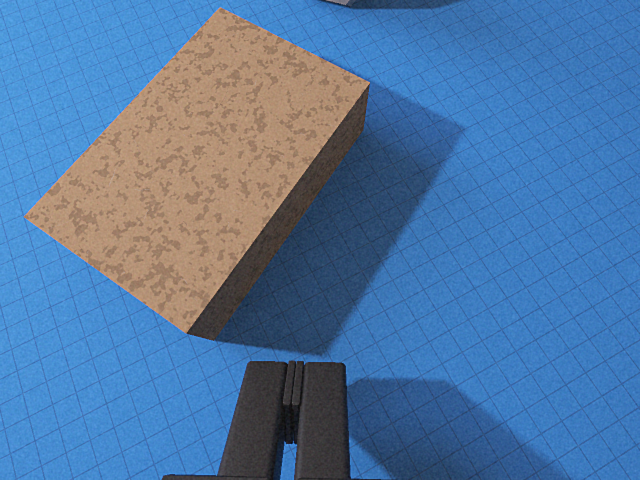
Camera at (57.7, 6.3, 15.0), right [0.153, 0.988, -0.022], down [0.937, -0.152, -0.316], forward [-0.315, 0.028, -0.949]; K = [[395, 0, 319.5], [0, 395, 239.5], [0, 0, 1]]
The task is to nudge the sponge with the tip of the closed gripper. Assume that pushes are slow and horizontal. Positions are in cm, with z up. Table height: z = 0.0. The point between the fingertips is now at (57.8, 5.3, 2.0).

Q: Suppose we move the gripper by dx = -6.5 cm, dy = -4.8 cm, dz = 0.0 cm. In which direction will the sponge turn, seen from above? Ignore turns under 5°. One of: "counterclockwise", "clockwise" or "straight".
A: clockwise
